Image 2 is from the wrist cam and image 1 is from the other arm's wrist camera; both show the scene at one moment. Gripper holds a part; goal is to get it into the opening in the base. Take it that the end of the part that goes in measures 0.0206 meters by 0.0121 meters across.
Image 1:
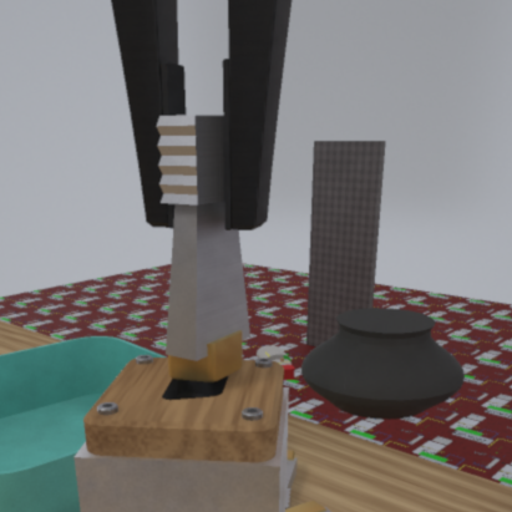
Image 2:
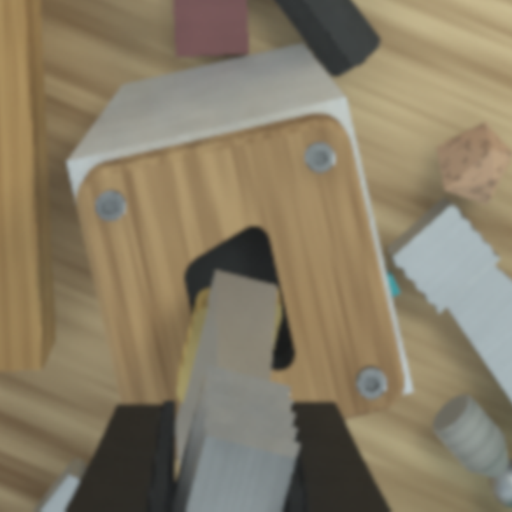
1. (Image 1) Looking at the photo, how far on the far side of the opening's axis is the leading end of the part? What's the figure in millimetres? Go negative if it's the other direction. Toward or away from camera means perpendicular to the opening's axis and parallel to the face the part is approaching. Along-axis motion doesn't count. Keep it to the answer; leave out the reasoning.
3.7

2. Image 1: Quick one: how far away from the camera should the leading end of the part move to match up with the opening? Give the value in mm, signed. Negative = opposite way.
-3.7

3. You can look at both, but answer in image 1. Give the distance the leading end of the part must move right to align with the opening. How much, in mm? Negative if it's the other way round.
-3.4

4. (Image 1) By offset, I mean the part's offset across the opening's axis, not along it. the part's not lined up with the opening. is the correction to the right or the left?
to the left
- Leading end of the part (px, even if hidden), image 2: (226, 339)

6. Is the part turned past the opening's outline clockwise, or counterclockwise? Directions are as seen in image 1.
clockwise

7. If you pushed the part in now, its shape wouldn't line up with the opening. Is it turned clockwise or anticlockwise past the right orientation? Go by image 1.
It's turned clockwise past it.
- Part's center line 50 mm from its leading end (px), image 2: (227, 491)
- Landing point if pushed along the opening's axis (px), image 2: (226, 334)
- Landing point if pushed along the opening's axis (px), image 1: (210, 378)
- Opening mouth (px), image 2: (237, 304)
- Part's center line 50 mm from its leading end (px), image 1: (205, 163)
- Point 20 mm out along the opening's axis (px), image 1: (194, 306)
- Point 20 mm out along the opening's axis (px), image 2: (238, 349)
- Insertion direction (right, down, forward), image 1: [0.01, 0.91, 0.41]
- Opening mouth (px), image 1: (197, 384)
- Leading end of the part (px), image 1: (210, 370)

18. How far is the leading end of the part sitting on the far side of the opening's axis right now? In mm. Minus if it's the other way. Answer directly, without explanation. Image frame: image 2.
4.6

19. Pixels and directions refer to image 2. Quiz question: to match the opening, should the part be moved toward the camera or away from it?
Toward it
